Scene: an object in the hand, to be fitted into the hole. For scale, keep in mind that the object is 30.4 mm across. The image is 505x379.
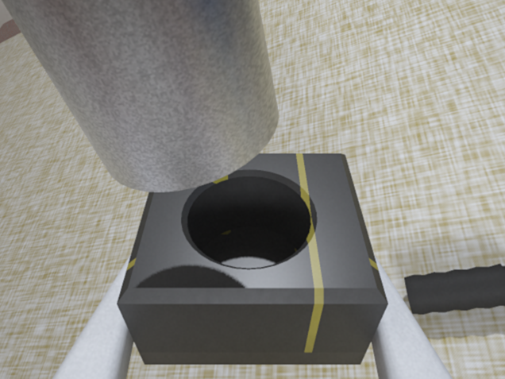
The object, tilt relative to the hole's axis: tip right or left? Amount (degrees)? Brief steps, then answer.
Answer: Tip at (190, 128)
10 mm back along its center line: (170, 75)
If it were straight, that would be at (183, 73)
The difference has a component of 13.3 px left
At about 6.63 px/mm, that's 13.3 / 6.63 = 2.0 mm
Its rear end leans asin(2.0 / 10) = 12° that way, so its tip points right
So: right, 12°
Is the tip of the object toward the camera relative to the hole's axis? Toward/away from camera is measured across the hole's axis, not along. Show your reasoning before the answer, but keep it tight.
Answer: Tip at (190, 128), hole at (249, 213)
Gap along the axis ≈ 32.8 mm
Pushed straight in, it lands at (206, 248)
Its miss has a component of 32.6 px toward the camera
Scale that way ≈ 3.17 px/mm
Offset = 32.6 / 3.17 = 10.3 mm
So: yes
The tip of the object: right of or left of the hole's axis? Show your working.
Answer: Tip at (190, 128), hole at (249, 213)
Gap along the axis ≈ 32.8 mm
Pushed straight in, it lands at (206, 248)
Its miss has a component of 44.9 px left
Scale that way ≈ 4.19 px/mm
Offset = 44.9 / 4.19 = 10.7 mm
So: left
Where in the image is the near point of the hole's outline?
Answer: (255, 264)
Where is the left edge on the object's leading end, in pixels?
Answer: (106, 147)
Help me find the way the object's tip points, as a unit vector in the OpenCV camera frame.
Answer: [0.20, 0.70, 0.68]
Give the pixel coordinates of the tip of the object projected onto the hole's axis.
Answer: (248, 95)
